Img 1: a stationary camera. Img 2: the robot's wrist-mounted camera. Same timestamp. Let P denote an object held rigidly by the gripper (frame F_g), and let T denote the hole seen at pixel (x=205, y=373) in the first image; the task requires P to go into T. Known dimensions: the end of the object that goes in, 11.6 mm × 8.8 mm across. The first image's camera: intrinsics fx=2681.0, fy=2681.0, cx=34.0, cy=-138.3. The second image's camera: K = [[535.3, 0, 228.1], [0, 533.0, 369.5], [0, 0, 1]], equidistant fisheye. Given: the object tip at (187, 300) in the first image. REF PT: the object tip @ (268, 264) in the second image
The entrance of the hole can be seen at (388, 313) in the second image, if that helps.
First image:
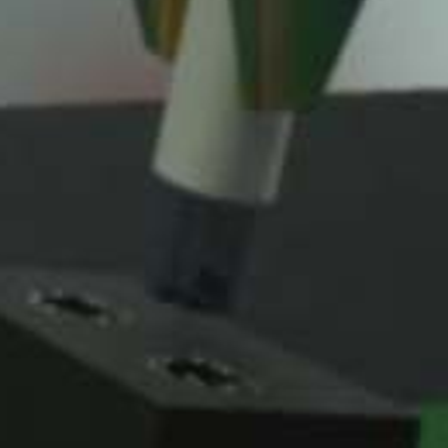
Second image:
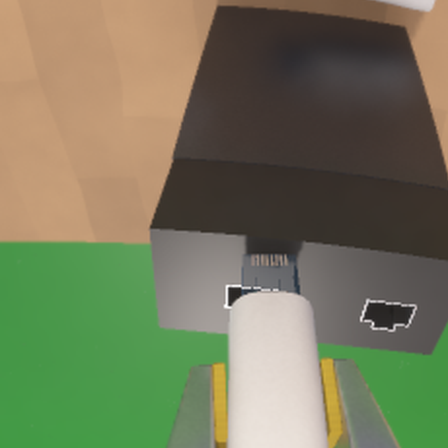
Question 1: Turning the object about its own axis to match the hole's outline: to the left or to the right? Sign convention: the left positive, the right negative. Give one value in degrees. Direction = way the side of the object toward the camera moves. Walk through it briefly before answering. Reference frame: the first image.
Across its tip, its midline runs from (157, 297) to (216, 302)
Matched to the hole, that would run from (157, 297) to (217, 303)
So it's rolled about 2° to the right
=> +2
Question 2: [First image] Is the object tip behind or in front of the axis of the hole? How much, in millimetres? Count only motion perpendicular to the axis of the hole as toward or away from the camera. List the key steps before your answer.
The first image: tip at (187, 300), hole at (205, 373)
The second image: tip at (268, 264), hole at (388, 313)
Let g be the gap along the axis, d the offset away from the first image's camera, and s the offset to the right in the first image
s ≈ -3.5 mm
In the first image it looks 8.7 mm out along the axis: 0.98 g + 0.19 d = 8.7
In the second image it looks -13.9 mm out along the axis: 0.74 g - 0.51 d - 0.44 s = -13.9
Solving: g = 2.3 mm, d = 33.7 mm
=> behind, 33.7 mm
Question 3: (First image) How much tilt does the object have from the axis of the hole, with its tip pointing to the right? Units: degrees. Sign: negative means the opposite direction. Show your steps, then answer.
Tip at (187, 300)
20 mm back along its center line: (220, 149)
If it were straight, that would be at (210, 145)
The difference has a component of 10.0 px to the right
At about 7.88 px/mm, that's 10.0 / 7.88 = 1.3 mm
Its tail end leans asin(1.3 / 20) = 4° that way, so its tip points to the left
=> -4
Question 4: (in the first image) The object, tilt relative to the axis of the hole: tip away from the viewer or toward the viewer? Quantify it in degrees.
away, 4°
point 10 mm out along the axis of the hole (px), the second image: (392, 344)
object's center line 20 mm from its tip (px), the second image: (272, 332)
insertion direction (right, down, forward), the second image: [0.10, -0.80, 0.59]
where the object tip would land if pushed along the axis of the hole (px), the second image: (268, 258)
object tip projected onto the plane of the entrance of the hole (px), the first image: (184, 318)
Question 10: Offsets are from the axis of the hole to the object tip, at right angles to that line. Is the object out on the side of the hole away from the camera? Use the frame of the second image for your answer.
No
